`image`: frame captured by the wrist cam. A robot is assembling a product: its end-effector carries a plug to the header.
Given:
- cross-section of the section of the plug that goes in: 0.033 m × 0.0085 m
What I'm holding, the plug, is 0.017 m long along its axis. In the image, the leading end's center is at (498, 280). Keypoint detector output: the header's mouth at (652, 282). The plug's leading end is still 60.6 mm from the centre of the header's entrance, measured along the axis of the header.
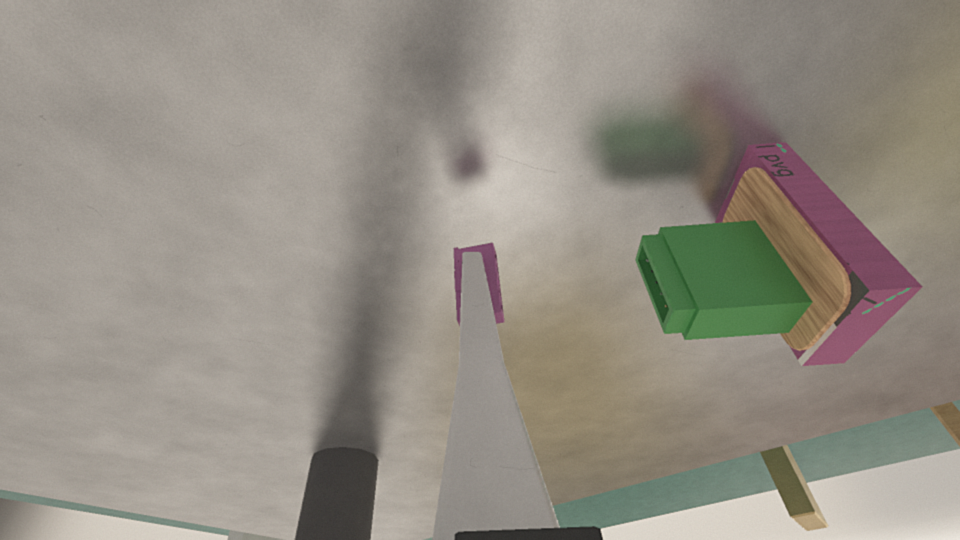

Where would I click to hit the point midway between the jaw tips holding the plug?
(470, 280)
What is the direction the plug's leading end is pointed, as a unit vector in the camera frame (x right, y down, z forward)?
[0.98, -0.18, -0.13]
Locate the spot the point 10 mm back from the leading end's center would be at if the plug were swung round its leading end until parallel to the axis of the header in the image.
(473, 282)
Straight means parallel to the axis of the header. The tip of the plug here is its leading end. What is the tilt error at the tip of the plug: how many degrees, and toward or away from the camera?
7° toward the camera
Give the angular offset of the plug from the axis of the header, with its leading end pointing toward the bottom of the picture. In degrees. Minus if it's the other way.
-6
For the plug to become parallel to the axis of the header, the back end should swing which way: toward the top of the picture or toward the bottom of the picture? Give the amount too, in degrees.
6 degrees up
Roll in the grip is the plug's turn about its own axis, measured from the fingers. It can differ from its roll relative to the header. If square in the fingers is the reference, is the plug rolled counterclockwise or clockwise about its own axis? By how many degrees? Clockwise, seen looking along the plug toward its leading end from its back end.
19 degrees clockwise
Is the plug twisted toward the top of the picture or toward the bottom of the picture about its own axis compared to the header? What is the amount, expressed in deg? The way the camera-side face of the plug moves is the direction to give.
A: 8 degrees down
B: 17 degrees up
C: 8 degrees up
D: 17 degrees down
A
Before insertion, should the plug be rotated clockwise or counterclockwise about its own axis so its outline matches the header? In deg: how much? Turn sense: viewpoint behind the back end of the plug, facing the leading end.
8 degrees counterclockwise
